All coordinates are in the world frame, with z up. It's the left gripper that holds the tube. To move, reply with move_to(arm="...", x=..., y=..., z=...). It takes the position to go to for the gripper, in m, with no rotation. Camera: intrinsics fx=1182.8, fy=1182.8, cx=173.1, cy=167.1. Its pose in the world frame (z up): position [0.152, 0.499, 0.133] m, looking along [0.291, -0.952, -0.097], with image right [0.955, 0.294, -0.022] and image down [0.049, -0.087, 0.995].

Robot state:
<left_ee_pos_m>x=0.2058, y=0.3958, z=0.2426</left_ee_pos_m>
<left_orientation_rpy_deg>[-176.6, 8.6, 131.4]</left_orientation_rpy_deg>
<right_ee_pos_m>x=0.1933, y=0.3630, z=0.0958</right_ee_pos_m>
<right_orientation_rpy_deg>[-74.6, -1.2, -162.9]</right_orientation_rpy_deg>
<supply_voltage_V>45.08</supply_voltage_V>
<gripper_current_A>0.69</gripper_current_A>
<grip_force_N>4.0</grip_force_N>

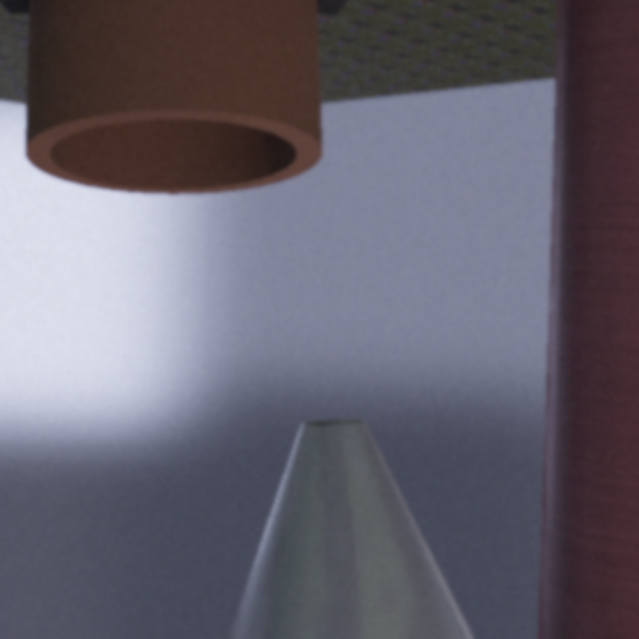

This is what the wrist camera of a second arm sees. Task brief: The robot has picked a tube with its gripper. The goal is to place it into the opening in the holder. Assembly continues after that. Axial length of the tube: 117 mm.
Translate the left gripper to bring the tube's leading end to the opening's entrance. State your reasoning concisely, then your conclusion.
Now at x=0.2058, y=0.3958, z=0.2426
Move by x=-0.0170, y=-0.0068, z=-0.0292
x: 0.2058 - 0.0170 = 0.1888
y: 0.3958 - 0.0068 = 0.3890
z: 0.2426 - 0.0292 = 0.2134
So: move_to(arm="left", x=0.1888, y=0.3890, z=0.2134)
